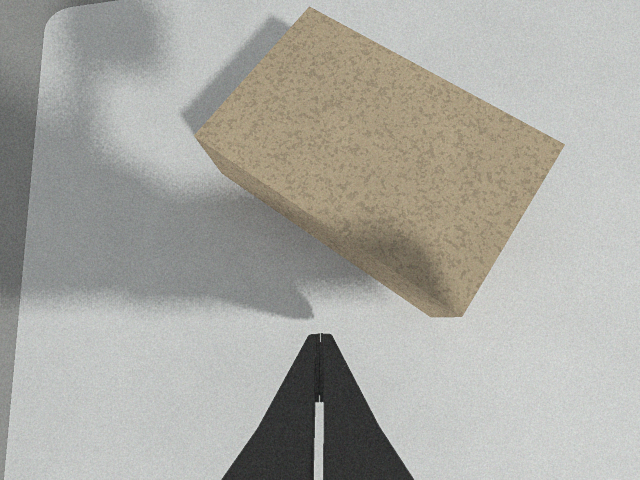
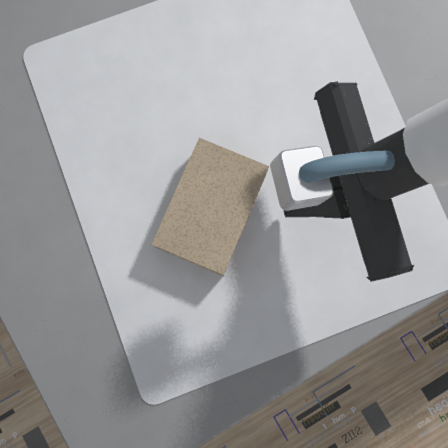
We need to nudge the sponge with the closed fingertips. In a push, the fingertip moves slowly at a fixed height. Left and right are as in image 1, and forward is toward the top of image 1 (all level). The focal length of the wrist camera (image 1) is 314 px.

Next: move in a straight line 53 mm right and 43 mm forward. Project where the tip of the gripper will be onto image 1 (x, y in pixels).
[453, 223]

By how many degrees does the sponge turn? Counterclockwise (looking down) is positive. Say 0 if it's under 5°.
27

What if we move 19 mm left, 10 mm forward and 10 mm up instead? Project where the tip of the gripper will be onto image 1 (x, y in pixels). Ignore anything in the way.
[263, 309]

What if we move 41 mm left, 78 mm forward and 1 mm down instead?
[224, 149]

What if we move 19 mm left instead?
[268, 337]
